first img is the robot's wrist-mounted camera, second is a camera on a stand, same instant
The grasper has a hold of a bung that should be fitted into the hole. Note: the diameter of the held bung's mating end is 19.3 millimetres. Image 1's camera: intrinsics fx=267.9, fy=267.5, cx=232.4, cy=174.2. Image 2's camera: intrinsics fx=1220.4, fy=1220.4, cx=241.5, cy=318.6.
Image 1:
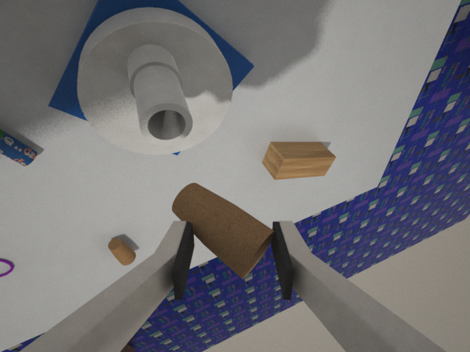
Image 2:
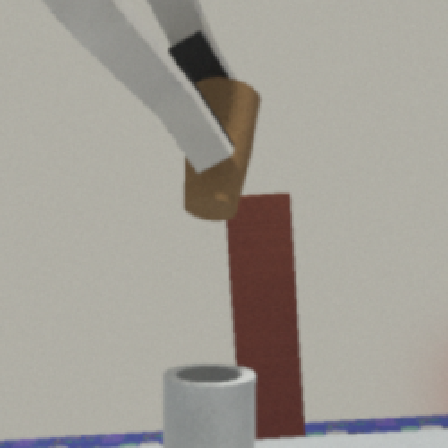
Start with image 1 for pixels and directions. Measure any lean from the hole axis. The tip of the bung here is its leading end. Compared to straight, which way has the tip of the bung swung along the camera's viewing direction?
Toward the camera
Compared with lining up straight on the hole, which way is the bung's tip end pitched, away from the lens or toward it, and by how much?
Toward the lens, 4°
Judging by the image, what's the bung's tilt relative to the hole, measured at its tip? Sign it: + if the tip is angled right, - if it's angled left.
-33°
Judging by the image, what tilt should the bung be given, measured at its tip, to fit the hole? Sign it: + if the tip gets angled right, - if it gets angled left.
33°
